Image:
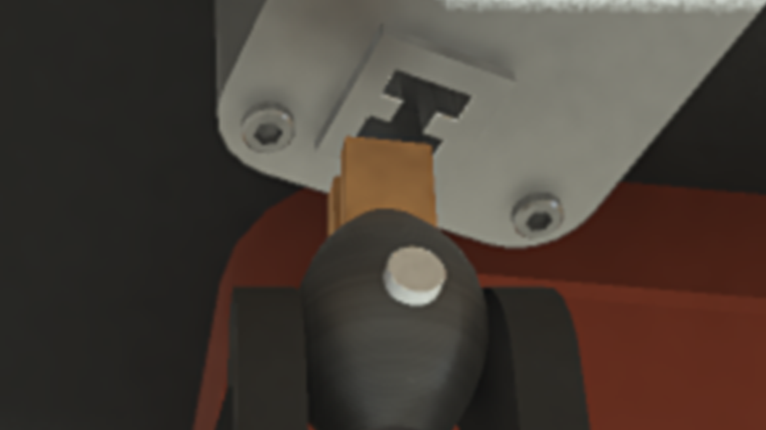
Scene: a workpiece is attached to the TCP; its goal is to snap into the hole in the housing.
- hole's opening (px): [413, 118]
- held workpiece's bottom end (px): [378, 168]
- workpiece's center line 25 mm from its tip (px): [387, 408]
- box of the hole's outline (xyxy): [359, 72, 467, 161]
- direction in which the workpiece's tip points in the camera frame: [0.06, -0.85, 0.52]
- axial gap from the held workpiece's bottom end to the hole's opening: 9.5 mm
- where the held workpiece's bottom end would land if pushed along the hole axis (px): [368, 106]
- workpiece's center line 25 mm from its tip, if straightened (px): [413, 375]

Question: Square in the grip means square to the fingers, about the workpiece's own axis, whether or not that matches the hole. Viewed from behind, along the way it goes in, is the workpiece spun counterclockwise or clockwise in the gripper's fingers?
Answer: clockwise

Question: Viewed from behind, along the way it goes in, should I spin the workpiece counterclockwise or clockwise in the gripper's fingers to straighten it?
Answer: counterclockwise

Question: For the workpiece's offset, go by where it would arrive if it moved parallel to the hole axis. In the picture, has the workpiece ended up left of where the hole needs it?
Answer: Yes

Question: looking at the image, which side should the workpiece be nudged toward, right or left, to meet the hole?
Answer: right

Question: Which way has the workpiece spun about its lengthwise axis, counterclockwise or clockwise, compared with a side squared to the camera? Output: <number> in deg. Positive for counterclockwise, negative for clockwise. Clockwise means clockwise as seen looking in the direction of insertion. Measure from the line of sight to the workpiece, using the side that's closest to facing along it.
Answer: -14

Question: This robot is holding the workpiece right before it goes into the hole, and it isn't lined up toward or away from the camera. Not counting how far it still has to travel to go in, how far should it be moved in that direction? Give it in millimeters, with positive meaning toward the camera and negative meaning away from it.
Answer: -2.6 mm

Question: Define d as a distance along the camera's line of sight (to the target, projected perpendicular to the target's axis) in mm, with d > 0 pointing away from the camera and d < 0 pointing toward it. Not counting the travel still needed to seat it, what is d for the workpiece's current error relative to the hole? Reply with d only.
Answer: -2.6

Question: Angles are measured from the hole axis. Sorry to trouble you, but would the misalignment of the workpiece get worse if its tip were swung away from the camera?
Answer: No

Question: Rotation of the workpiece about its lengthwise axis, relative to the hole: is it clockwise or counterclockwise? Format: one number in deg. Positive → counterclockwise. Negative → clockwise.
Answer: 16

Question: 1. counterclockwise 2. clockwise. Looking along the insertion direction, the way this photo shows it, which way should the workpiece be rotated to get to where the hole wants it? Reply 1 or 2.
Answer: 2

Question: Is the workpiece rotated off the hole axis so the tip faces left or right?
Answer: right

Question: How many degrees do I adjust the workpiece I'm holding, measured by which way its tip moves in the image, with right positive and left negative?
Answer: -6°
